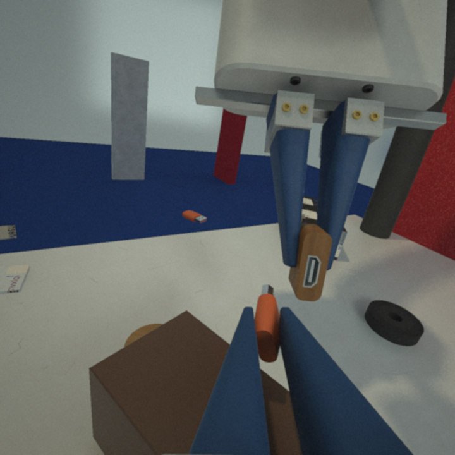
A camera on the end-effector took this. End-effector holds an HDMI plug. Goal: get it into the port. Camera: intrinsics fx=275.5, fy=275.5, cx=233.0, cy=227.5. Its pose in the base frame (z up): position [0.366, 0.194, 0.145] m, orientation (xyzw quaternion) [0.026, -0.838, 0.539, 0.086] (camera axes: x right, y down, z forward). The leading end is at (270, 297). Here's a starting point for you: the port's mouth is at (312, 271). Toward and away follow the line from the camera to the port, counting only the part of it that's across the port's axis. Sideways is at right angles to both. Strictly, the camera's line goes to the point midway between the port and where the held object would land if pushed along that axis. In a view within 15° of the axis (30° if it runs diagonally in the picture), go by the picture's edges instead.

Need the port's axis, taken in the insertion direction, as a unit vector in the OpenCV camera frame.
[0.01, -0.25, 0.97]

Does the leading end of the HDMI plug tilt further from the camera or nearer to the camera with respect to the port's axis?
Nearer

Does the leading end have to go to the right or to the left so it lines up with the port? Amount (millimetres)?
22 mm right

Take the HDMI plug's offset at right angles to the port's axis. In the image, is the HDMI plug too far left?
Yes

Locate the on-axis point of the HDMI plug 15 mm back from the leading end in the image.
(268, 319)

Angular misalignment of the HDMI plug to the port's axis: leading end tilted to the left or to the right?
Right

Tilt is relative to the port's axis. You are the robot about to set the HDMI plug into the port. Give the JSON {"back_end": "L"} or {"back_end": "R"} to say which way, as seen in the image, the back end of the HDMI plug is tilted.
{"back_end": "L"}

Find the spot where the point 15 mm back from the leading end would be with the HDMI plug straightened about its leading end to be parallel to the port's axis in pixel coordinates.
(275, 315)

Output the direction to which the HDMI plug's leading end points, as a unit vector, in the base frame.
[-0.23, -0.97, 0.00]

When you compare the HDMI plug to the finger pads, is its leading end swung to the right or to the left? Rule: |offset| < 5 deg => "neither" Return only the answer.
Right

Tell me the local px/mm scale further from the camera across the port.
2.0

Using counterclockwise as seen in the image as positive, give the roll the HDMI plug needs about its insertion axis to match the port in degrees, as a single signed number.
-18.9

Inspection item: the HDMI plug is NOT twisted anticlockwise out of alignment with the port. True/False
False

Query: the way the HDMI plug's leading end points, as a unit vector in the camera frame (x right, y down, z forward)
[0.18, -0.37, 0.91]

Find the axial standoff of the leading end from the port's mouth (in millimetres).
7

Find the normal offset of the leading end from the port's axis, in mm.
22
